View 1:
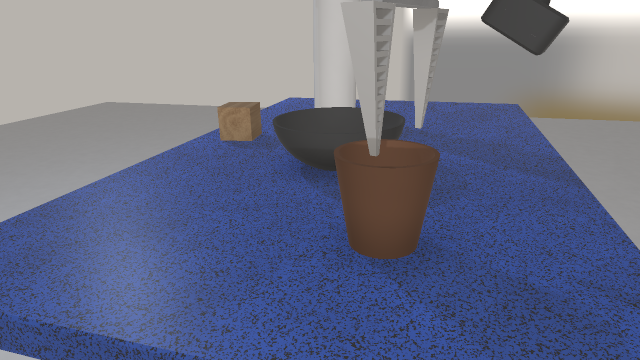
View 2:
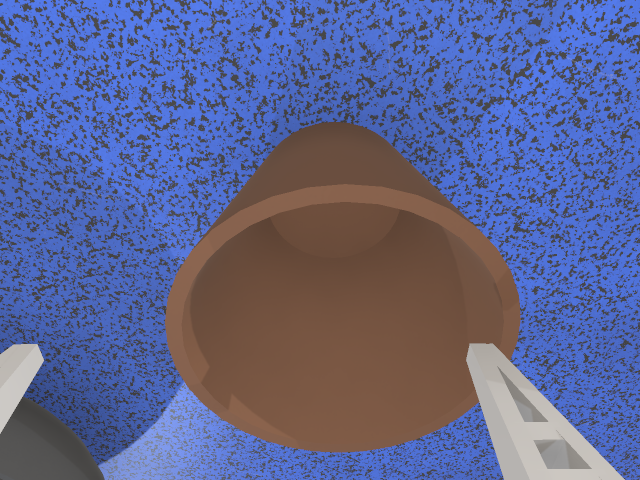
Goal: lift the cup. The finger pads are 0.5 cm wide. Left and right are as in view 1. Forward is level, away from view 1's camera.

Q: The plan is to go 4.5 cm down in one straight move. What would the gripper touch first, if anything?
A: The cup
